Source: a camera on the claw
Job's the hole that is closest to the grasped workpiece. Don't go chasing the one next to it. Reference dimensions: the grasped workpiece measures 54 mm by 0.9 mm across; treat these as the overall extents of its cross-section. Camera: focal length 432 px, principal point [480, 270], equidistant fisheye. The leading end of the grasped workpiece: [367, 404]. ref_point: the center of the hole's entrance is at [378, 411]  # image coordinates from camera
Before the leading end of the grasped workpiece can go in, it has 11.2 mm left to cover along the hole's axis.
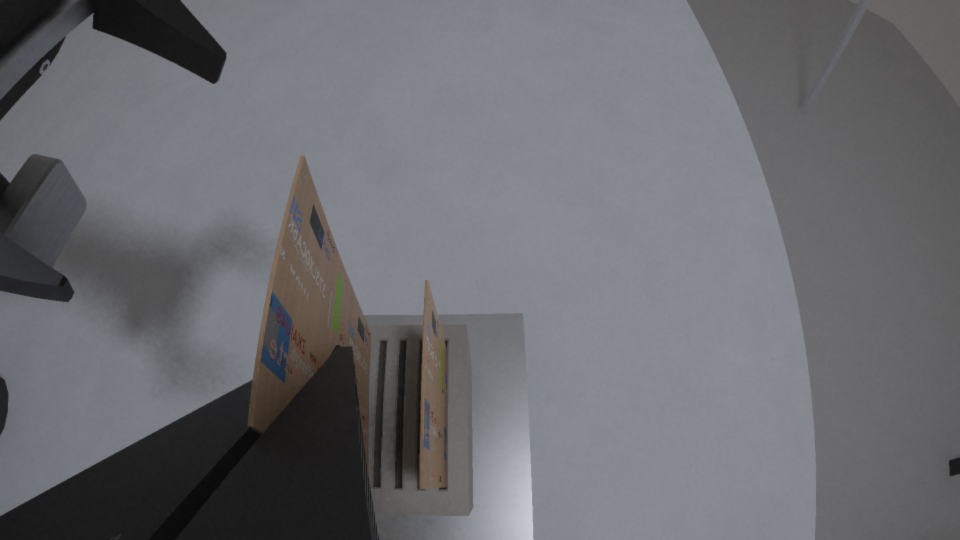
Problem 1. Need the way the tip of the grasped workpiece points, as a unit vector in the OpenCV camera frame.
[-0.05, 0.54, 0.84]
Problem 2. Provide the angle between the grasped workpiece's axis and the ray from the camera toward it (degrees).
19°
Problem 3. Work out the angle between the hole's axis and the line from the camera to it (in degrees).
17°
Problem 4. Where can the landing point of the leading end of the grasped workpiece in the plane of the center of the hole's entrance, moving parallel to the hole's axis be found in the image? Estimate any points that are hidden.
[375, 410]
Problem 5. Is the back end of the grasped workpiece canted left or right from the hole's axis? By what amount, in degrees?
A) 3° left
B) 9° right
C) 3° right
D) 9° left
C
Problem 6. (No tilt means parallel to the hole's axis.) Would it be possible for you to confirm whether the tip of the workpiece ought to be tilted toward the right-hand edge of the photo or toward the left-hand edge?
It ought to be tilted toward the right-hand edge.
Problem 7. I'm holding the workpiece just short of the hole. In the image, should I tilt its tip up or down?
Up
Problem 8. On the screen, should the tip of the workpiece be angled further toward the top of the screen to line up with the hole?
Yes
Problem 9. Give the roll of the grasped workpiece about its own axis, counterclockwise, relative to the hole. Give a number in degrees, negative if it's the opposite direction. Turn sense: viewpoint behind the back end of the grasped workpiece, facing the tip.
3
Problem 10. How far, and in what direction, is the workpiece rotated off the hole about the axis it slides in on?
3 degrees counterclockwise
